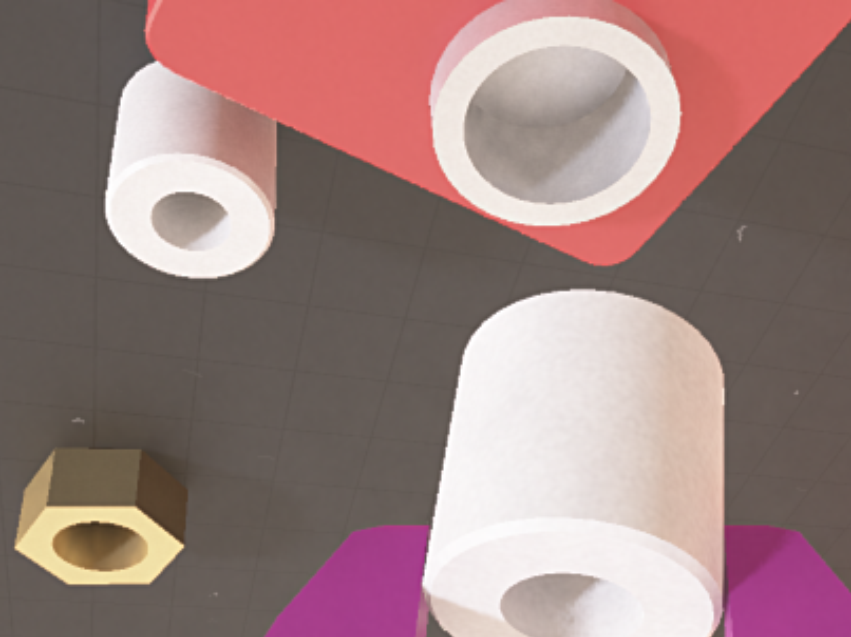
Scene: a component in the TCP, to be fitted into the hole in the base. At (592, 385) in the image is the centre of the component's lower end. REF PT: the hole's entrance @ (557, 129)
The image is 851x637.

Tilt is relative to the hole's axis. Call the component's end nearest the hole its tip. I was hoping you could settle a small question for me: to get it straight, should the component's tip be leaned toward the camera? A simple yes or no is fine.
Yes
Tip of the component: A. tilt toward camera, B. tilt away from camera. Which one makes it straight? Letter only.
A
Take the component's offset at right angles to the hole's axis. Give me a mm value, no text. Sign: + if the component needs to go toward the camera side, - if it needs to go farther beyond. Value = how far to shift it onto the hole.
-19.1
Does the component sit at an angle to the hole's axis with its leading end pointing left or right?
right
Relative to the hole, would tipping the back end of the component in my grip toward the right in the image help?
Yes
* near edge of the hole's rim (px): (542, 47)
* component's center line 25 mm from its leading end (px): (572, 598)
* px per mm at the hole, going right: 6.9
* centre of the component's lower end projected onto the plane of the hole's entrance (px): (524, 14)
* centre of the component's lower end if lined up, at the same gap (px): (627, 490)
